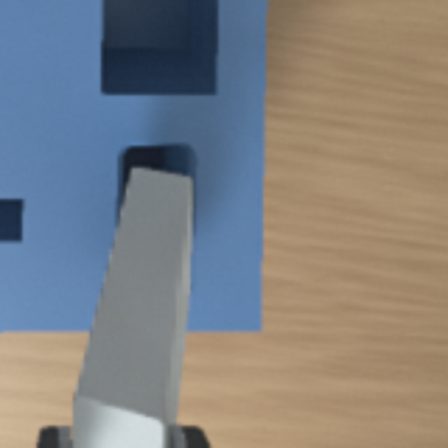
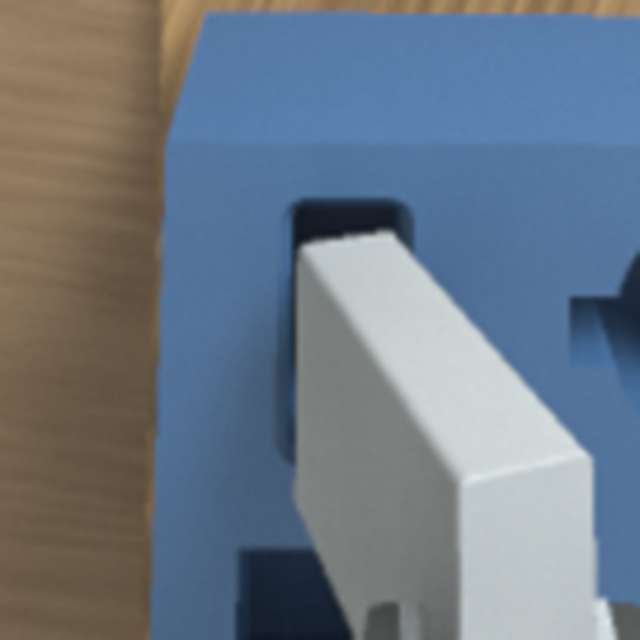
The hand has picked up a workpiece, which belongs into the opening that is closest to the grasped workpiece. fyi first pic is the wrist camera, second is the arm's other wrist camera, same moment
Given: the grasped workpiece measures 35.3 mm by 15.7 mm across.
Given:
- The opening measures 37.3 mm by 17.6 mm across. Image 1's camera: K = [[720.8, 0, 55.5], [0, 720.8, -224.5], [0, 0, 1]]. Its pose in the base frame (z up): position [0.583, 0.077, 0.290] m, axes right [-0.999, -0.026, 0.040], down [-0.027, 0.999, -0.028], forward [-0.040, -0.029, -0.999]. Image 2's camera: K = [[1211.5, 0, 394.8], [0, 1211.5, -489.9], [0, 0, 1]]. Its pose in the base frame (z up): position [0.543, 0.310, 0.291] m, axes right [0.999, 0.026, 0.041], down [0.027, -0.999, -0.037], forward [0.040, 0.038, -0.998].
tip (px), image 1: [160, 235]
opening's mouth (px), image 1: [156, 220]
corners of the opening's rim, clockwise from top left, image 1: [124, 149], [190, 149], [187, 292], [121, 292]
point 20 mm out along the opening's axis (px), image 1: [171, 270]
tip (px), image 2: [346, 366]
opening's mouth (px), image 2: [344, 331]
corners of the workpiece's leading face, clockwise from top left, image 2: [297, 245], [395, 230], [395, 488], [294, 510]
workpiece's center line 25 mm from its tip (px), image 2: [403, 457]
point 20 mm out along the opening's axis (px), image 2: [344, 422]
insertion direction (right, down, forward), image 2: [-0.04, 0.04, 1.00]
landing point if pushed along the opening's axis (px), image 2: [346, 334]
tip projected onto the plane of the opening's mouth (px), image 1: [155, 218]
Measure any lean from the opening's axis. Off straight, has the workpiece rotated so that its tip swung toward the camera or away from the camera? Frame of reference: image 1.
Toward the camera
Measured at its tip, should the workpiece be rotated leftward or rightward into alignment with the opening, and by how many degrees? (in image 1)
Leftward, 19°
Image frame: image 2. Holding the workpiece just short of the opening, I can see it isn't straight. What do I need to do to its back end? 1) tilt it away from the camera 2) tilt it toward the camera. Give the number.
1
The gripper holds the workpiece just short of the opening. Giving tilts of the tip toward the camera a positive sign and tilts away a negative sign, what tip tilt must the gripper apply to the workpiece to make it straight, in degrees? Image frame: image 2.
+8°
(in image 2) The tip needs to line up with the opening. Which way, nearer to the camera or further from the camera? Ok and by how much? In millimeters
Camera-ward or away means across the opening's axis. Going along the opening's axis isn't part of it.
0 mm
